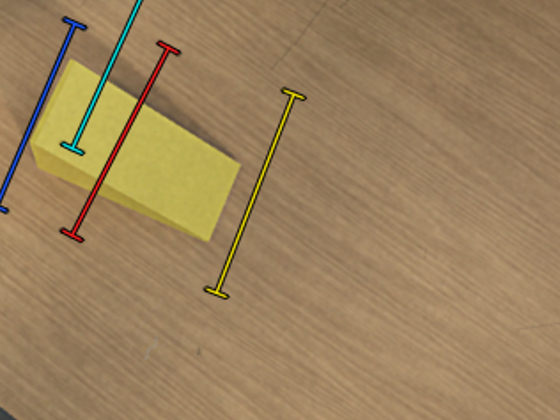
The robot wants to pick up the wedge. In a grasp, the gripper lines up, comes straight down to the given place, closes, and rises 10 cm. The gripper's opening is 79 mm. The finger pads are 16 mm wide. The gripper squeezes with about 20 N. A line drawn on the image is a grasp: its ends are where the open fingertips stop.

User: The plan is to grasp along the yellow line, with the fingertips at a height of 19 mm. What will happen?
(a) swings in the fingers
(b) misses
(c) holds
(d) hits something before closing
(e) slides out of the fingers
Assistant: b
